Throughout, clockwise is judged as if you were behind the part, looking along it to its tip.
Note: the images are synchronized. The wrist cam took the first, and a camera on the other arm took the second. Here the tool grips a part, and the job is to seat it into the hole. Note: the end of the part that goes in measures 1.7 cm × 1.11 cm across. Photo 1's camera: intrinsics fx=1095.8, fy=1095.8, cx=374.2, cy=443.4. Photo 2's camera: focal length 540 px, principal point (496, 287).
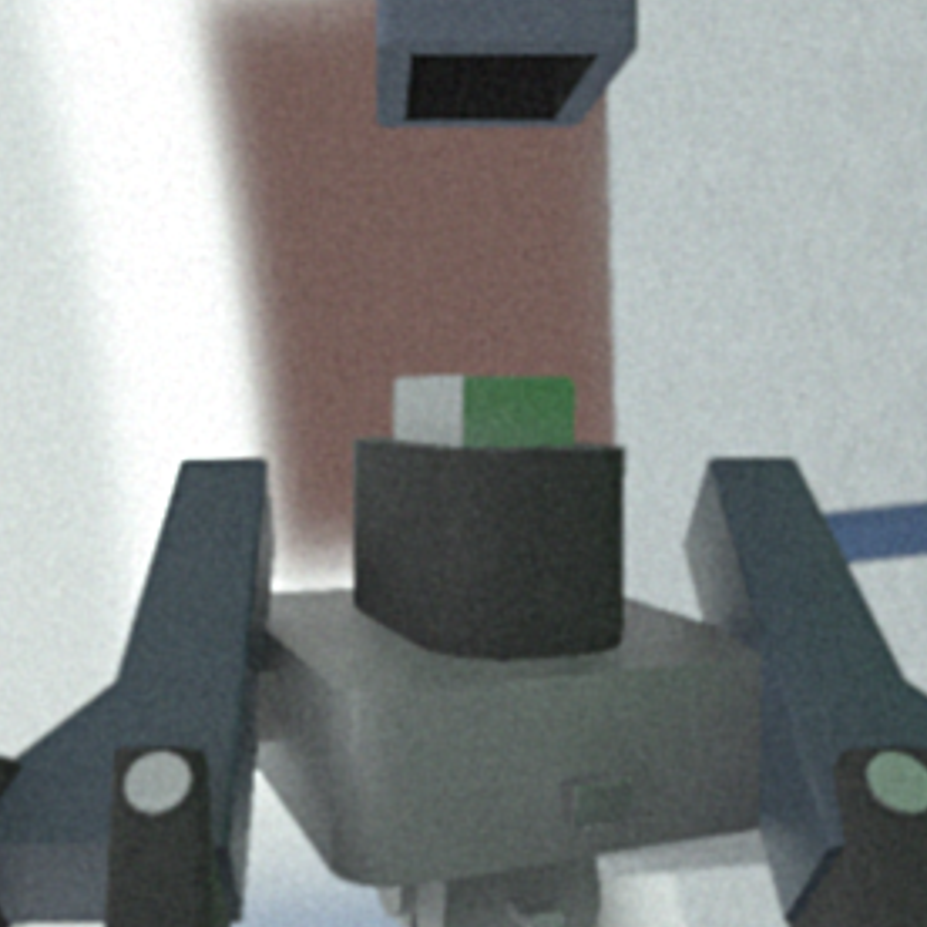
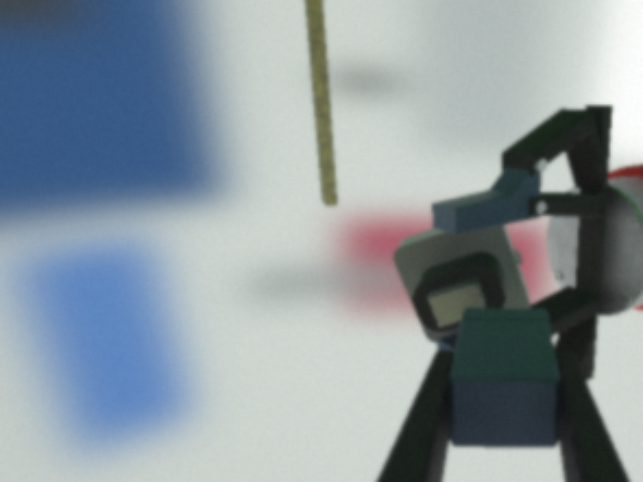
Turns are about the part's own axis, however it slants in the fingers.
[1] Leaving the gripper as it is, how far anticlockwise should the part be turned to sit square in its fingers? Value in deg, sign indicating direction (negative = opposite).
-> 19
